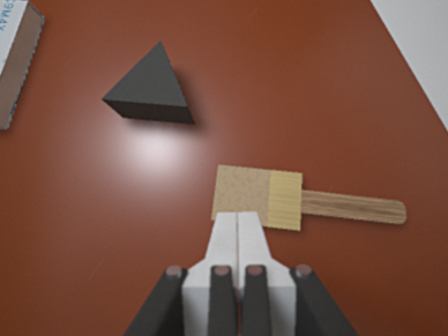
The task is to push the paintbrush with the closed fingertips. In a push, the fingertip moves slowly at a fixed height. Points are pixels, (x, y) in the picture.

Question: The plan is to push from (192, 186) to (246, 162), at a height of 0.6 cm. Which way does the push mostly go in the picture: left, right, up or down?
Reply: right

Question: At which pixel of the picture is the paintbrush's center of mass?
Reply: (290, 200)

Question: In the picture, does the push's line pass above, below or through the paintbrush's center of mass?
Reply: Above it

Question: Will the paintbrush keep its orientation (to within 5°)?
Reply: No.
